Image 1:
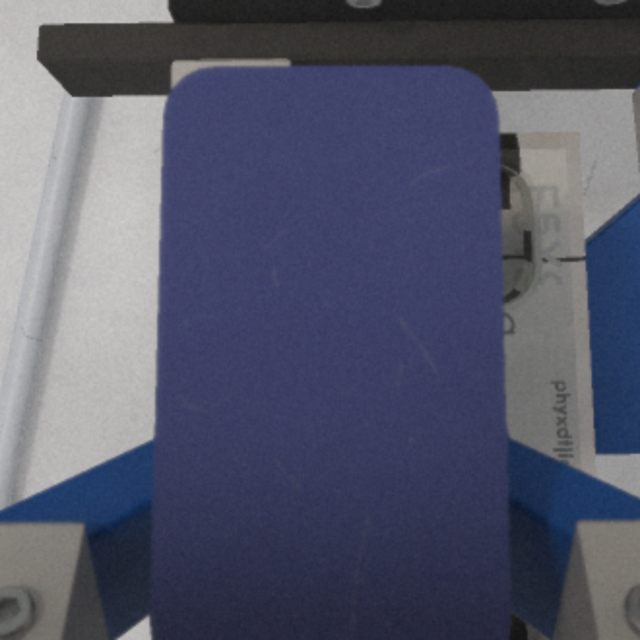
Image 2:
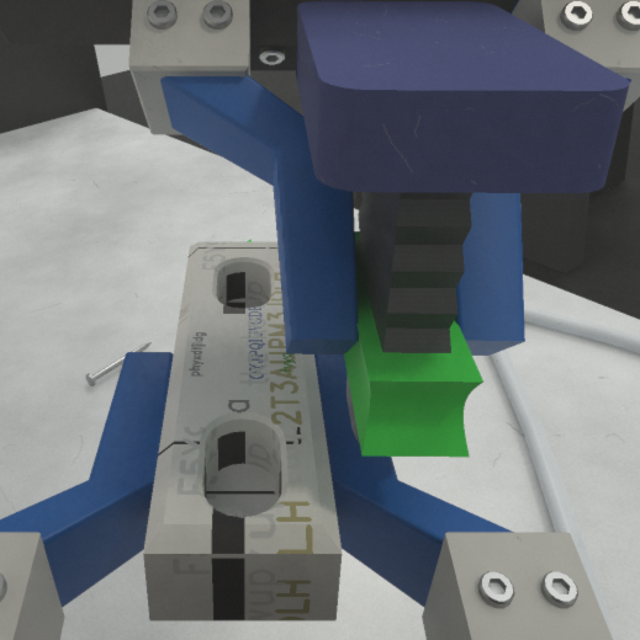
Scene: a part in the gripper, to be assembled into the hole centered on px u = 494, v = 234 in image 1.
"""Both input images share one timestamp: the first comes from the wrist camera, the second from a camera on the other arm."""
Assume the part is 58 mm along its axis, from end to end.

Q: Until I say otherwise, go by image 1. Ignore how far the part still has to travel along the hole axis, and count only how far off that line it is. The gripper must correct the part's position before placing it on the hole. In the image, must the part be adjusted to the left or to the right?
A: To the right
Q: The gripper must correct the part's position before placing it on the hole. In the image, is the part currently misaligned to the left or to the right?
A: To the left
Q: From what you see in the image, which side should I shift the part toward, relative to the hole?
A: The right
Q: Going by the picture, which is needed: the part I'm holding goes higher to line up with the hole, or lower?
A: higher
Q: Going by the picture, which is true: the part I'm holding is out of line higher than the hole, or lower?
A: lower
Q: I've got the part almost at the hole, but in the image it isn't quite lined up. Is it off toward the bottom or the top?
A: bottom
